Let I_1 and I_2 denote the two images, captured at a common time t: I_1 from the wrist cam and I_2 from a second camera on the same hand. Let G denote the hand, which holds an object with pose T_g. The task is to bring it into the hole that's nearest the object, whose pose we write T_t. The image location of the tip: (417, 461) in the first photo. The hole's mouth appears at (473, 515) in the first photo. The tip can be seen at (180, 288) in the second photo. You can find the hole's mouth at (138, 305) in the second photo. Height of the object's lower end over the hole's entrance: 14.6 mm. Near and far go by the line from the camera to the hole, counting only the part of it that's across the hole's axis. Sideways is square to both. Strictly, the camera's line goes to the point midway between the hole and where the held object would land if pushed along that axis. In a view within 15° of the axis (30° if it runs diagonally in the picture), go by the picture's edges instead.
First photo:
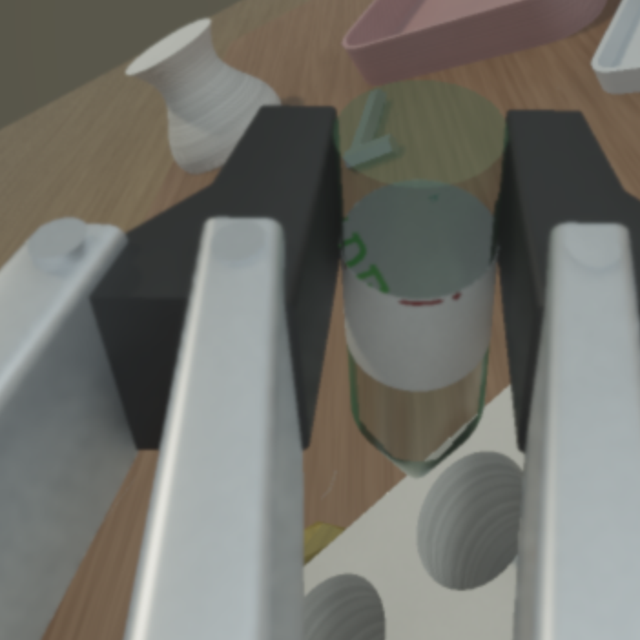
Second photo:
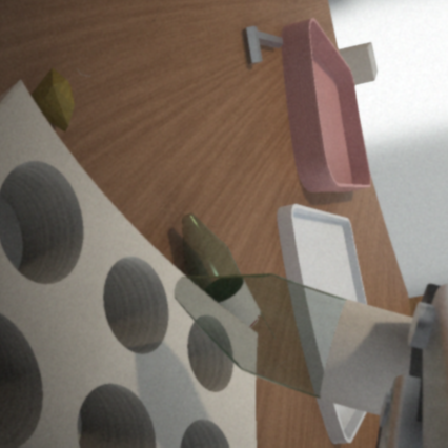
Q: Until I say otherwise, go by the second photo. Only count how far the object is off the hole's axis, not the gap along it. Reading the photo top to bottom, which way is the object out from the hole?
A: Toward the top
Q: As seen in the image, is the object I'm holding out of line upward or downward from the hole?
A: upward
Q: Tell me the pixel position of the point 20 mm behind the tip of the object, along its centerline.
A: (268, 326)
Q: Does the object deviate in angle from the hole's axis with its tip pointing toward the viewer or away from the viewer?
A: toward
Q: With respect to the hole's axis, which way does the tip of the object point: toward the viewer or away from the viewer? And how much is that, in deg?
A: 11° toward
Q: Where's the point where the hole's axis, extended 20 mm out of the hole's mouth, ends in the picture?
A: (204, 299)
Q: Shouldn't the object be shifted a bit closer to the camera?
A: No
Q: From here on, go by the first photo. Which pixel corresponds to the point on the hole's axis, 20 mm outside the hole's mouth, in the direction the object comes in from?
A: (416, 440)
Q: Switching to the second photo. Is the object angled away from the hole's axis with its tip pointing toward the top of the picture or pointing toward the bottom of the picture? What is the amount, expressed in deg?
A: 27° up
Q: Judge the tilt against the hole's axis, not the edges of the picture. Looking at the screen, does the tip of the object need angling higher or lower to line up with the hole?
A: Lower
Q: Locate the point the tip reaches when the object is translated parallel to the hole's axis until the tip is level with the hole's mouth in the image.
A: (133, 292)
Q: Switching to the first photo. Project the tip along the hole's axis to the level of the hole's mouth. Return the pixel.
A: (458, 515)
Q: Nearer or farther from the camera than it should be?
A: farther
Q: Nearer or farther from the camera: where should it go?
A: nearer
